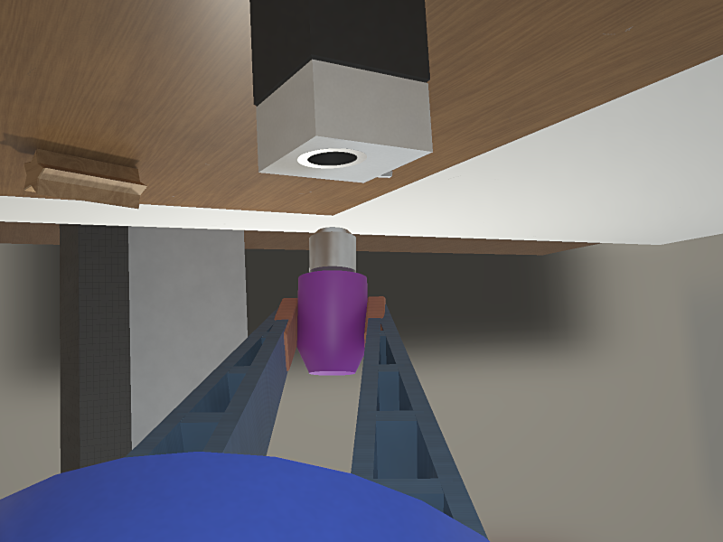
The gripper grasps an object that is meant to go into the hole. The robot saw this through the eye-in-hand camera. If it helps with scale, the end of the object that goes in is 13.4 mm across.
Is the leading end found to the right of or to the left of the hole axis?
left
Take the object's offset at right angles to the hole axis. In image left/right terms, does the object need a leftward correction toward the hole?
No
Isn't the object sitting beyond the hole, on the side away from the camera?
Yes
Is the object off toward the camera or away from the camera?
away from the camera
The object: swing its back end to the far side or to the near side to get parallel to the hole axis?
far side
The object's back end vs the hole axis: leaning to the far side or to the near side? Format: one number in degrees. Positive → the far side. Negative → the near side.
-8
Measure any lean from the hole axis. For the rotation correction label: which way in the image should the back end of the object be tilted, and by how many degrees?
Right, 3°
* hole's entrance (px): (332, 158)
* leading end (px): (332, 231)
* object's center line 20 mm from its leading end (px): (332, 299)
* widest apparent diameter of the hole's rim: 50 px
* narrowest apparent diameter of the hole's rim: 14 px
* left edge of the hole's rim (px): (307, 159)
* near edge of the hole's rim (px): (332, 151)
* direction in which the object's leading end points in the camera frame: [-0.01, -0.97, 0.25]
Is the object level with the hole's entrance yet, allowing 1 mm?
no
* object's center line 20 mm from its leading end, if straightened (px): (336, 300)
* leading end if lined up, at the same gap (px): (335, 224)
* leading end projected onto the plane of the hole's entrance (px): (329, 170)
